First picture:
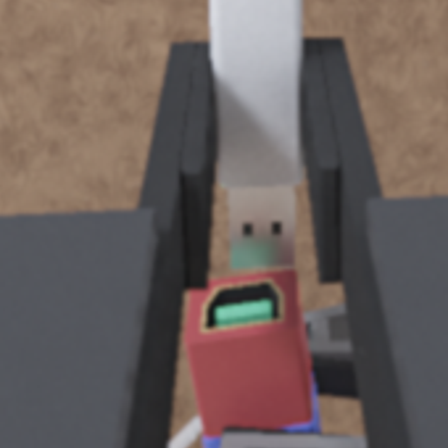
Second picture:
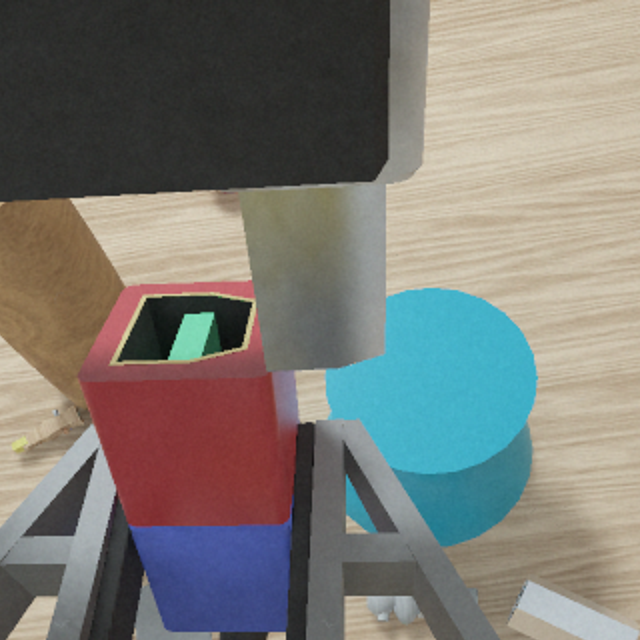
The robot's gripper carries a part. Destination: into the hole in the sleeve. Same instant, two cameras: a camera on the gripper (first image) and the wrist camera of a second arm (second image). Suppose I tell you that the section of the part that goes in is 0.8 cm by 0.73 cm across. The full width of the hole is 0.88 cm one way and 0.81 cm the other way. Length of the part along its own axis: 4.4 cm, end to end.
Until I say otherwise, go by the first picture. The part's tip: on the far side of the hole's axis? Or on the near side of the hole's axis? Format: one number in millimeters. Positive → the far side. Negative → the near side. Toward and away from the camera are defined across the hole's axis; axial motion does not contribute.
9.3
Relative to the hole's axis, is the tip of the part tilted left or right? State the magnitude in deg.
Left, 7°
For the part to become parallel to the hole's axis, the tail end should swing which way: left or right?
Left
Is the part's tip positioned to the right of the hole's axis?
Yes
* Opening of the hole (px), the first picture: [242, 304]
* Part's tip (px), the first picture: [263, 253]
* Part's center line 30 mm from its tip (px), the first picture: [257, 31]
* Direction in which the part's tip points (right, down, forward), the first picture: [0.00, 0.96, 0.28]
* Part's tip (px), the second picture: [326, 332]
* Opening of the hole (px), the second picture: [189, 325]
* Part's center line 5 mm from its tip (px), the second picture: [322, 263]
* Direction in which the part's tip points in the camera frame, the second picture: [0.06, 0.66, 0.75]
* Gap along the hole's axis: 0.6 mm
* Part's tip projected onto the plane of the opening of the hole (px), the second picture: [327, 340]
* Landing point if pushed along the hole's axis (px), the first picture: [263, 257]
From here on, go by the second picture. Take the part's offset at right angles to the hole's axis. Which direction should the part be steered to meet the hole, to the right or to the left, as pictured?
It should be steered to the left.
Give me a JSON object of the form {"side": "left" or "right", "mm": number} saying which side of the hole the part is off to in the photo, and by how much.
{"side": "right", "mm": 9.0}
